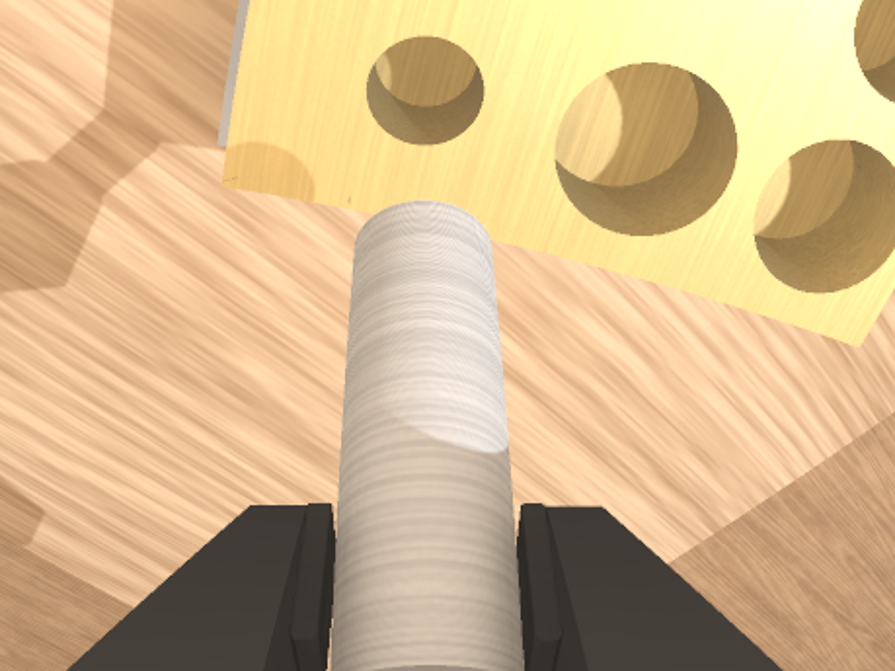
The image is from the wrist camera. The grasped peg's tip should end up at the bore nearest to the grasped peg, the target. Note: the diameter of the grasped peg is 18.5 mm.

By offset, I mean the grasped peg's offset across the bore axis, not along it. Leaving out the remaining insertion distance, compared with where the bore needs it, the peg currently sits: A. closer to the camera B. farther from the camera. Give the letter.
B
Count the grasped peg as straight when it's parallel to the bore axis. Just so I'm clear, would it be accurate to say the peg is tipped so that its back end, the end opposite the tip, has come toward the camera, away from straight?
No
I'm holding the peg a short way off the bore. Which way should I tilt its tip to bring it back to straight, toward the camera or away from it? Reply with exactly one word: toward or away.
away
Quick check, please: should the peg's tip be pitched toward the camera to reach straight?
No
